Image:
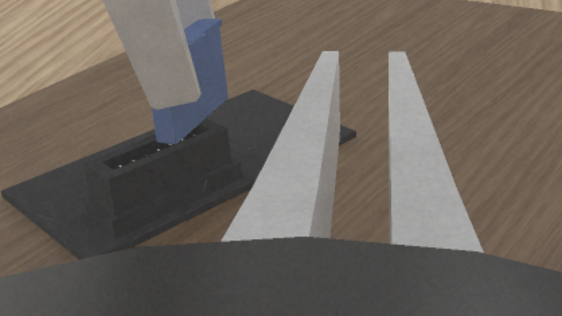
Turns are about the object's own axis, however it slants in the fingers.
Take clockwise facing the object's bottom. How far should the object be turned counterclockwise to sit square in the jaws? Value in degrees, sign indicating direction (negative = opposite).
-18.1

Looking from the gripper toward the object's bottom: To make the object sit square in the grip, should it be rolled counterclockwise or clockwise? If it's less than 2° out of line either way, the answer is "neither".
counterclockwise

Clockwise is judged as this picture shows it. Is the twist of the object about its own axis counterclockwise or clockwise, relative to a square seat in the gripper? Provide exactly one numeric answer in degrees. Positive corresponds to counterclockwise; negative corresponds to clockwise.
-18.1

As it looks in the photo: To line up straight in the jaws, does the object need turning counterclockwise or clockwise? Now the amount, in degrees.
counterclockwise, 18.1°
